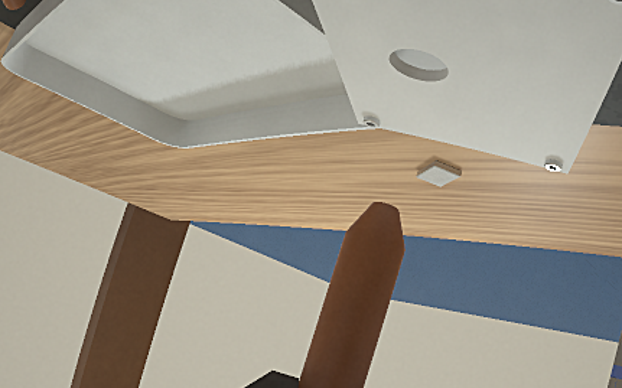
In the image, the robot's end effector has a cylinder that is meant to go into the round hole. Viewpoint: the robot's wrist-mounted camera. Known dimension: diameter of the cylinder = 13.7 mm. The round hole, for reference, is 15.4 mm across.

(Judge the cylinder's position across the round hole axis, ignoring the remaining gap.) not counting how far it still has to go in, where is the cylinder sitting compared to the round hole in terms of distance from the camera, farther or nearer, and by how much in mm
nearer, 7.2 mm

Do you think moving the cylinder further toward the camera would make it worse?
Yes

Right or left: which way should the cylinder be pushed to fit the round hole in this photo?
It should be pushed to the left.

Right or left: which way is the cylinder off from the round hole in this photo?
It's off to the right.
